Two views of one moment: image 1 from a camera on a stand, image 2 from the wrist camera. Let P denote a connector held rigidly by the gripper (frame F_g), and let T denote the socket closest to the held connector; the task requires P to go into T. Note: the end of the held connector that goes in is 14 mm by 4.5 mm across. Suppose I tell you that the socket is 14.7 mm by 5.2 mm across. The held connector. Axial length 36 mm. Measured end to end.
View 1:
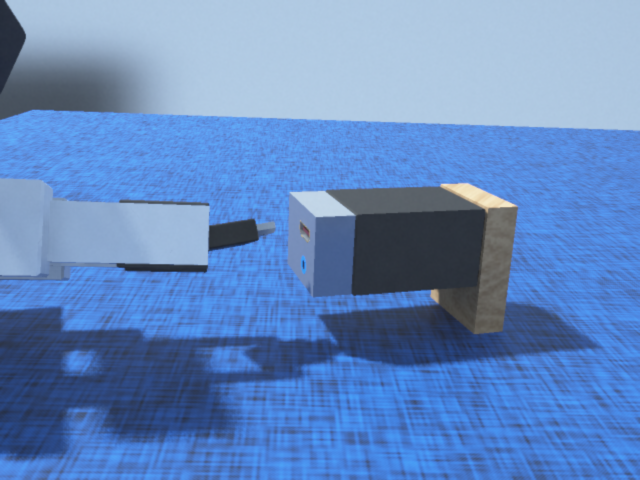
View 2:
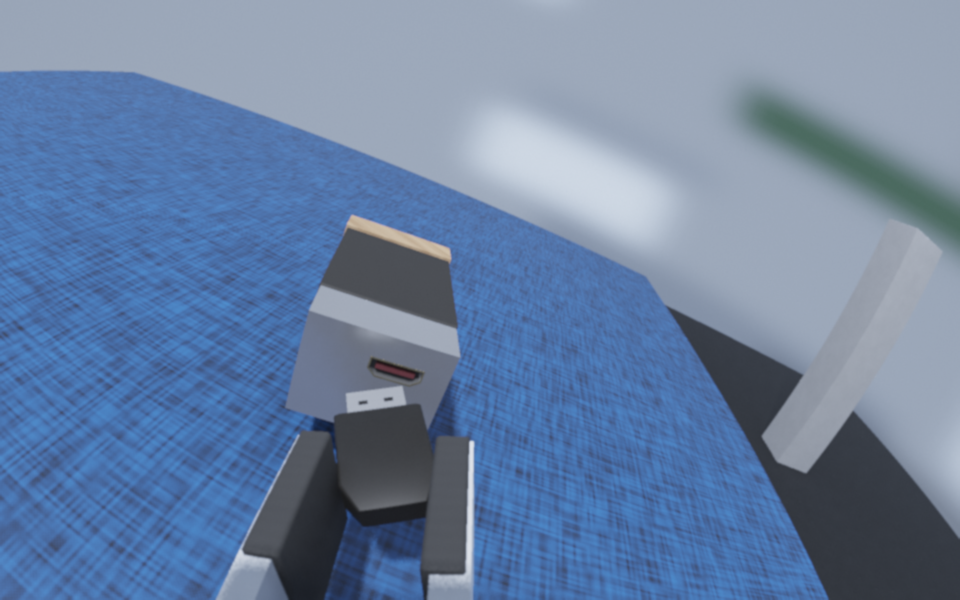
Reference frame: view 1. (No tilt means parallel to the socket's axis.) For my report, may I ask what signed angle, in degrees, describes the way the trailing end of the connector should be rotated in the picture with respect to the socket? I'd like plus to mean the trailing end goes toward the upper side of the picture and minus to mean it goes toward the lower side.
+6°
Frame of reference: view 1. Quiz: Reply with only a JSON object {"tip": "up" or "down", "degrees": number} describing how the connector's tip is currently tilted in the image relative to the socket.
{"tip": "up", "degrees": 6}
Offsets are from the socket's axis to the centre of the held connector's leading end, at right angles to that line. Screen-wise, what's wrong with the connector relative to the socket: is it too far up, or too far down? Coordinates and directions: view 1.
It's too far up on the screen.
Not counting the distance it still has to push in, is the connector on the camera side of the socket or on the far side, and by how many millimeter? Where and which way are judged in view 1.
On the far side, 4.4 mm.
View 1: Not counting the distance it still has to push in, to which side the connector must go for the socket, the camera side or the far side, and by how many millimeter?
To the camera side, 4.4 mm.
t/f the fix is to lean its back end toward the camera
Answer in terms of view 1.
false
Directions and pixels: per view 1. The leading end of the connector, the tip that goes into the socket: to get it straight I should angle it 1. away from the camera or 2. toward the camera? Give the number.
2
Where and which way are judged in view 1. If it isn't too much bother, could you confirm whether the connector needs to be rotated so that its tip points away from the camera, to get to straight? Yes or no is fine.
No
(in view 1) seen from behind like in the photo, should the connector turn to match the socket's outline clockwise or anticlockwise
clockwise
